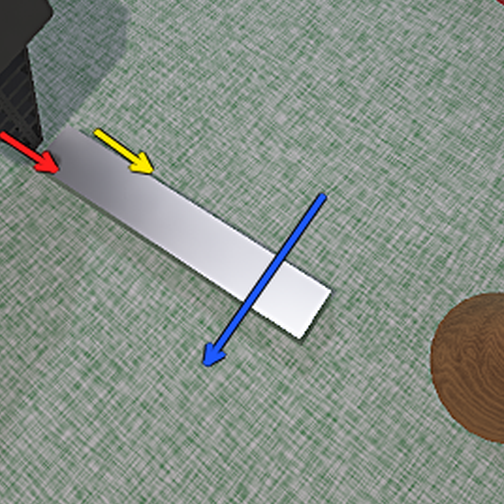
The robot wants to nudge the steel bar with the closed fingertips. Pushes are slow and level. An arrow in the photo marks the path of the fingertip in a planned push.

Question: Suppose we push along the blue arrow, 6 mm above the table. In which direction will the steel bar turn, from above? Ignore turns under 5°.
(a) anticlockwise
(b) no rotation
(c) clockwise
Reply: c
